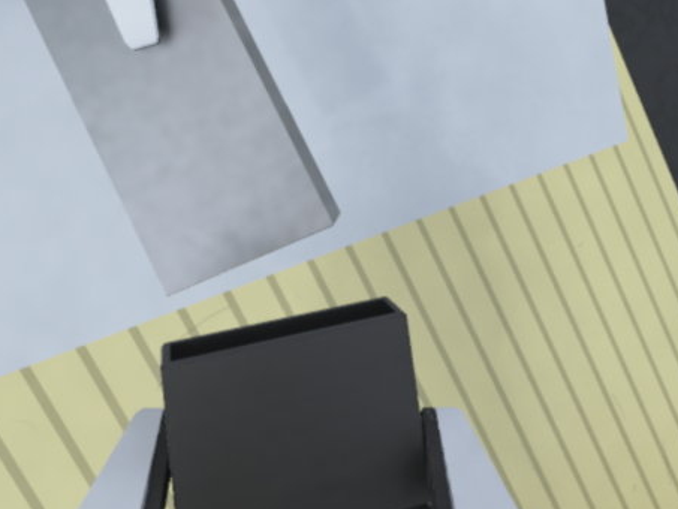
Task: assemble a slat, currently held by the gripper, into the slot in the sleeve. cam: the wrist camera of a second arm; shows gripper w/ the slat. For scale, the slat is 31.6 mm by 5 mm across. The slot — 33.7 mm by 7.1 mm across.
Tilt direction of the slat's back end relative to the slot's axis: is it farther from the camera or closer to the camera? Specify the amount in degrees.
0°
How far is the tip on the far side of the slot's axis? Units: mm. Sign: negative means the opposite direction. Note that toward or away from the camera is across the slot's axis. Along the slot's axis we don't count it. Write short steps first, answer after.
Tip at [253, 256], slot at [283, 328]
Gap along the axis ≈ 9.7 mm
Pushed straight in, it lands at [260, 318]
Its miss has a component of 13.4 px farther from the camera
Scale that way ≈ 2.25 px/mm
Offset = 13.4 / 2.25 = 6.0 mm
So: 6.0
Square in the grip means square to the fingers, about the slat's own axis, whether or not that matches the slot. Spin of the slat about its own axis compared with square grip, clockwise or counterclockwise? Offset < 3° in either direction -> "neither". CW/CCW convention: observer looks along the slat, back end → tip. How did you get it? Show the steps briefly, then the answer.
Across its tip, its midline runs from [174, 289] to [337, 219]
Square in the fingers, that would run from [162, 307] to [339, 207]
So it's rolled about 25° clockwise
So: Clockwise
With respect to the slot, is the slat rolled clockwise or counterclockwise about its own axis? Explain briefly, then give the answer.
Across its tip, its midline runs from [174, 289] to [337, 219]
Matched to the slot, that would run from [161, 309] to [337, 206]
So it's rolled about 30° clockwise
So: Clockwise
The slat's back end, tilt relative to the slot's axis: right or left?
Left
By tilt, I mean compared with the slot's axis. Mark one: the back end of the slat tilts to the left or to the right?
left
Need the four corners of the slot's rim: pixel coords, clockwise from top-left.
[169, 343], [382, 298], [396, 312], [169, 361]
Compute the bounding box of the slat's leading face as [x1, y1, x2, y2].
[167, 213, 341, 297]
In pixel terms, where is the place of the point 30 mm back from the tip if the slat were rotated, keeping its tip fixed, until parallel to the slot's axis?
[231, 69]
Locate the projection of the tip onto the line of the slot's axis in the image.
[275, 262]
